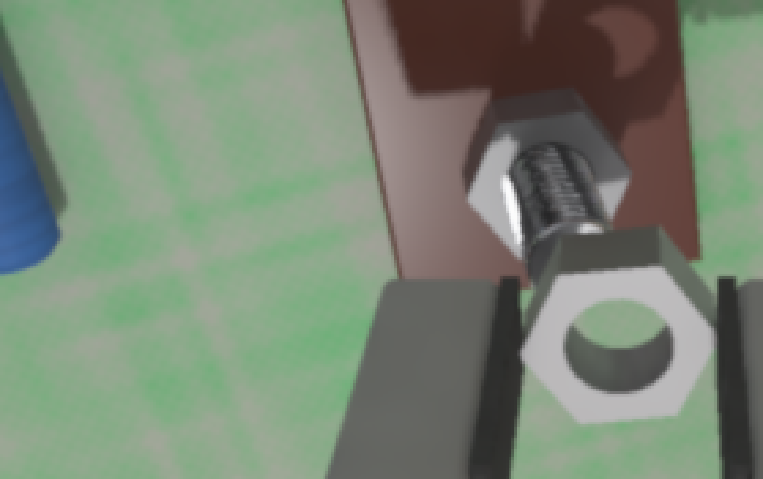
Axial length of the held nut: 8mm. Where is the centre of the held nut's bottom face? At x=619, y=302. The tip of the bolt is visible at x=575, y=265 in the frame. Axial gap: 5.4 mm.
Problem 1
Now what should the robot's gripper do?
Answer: Swing the held nut's back end 10 deg right, pivoting on its leading end. Move the held nut 3 mm left and 3 mm closer to the camera. Then slide it straight on.
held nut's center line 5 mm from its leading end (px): x=619, y=328
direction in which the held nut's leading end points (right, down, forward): [-0.02, -0.52, 0.85]
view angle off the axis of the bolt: 26 deg
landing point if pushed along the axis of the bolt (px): x=610, y=278
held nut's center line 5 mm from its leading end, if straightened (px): x=627, y=325
